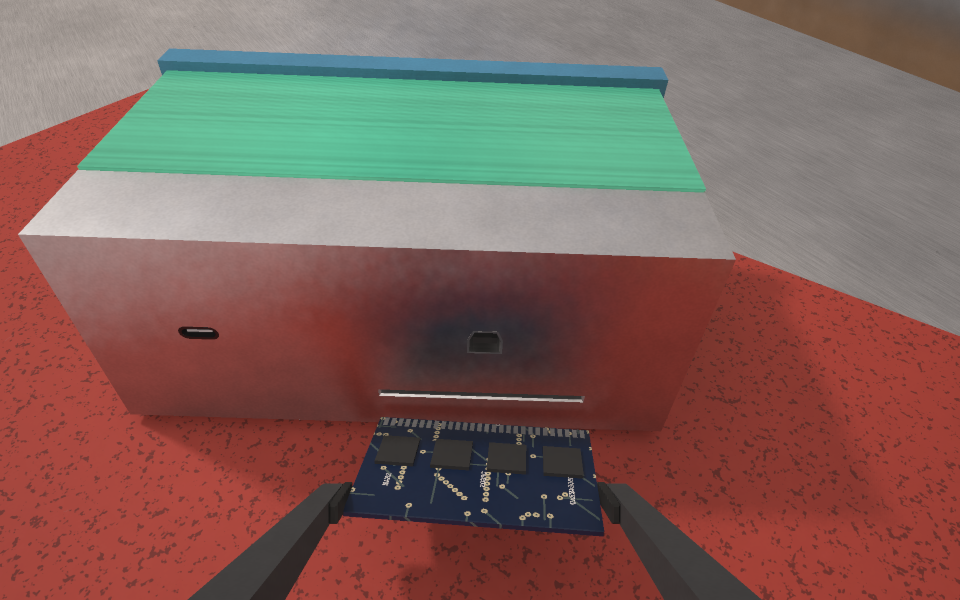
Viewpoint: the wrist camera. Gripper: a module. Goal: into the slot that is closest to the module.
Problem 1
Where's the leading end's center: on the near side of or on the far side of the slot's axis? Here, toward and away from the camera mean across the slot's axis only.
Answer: Far side
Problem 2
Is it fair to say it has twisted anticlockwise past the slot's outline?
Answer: Yes
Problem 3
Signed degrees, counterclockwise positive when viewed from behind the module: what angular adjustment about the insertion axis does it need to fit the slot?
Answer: -1.8
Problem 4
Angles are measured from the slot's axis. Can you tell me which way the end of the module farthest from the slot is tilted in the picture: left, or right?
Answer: Left
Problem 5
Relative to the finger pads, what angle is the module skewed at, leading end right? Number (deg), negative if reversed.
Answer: 4.9
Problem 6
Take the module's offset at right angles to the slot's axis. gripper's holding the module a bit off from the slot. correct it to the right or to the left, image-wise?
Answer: to the left
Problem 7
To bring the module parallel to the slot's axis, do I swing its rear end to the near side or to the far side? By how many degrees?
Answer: Far side, 21.0°
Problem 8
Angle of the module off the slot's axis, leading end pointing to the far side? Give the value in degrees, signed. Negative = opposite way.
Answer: 21.0
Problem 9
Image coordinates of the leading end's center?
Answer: [483, 425]
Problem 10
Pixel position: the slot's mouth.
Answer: [481, 395]
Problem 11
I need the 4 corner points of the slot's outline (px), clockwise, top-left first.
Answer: [382, 390], [580, 397], [579, 401], [382, 394]
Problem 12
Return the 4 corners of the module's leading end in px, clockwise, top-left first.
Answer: [384, 416], [585, 429], [584, 434], [384, 421]
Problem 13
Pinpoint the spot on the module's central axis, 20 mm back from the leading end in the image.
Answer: [477, 472]
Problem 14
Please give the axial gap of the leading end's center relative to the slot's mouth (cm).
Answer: 0.93 cm
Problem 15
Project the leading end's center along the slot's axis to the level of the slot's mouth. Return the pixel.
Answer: [483, 398]
